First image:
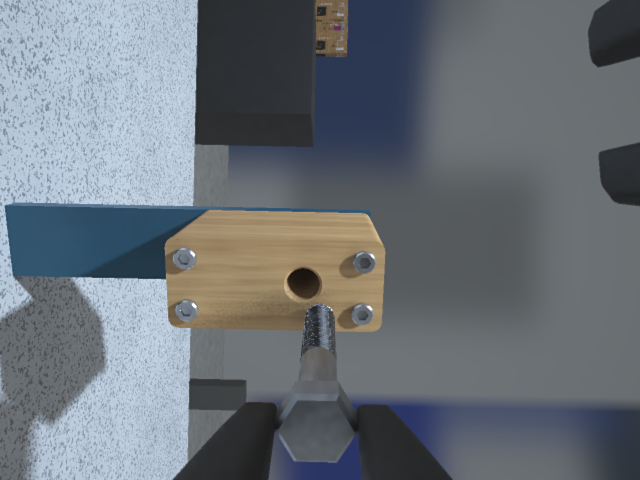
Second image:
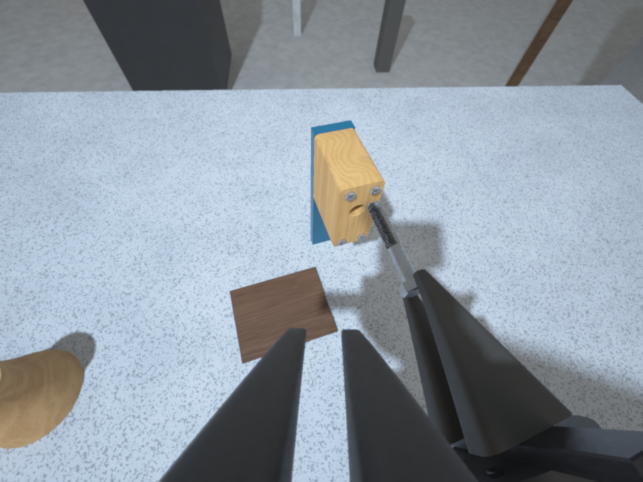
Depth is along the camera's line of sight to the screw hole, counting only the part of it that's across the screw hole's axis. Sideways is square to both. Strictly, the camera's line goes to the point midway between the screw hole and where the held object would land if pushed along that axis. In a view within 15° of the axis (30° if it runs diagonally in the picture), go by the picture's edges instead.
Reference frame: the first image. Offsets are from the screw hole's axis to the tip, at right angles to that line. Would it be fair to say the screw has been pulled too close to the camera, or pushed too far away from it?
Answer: pushed
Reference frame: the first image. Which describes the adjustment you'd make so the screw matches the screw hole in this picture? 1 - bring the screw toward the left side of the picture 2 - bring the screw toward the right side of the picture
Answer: 1
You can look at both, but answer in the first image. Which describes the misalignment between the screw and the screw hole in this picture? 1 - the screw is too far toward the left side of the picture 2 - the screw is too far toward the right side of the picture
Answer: 2
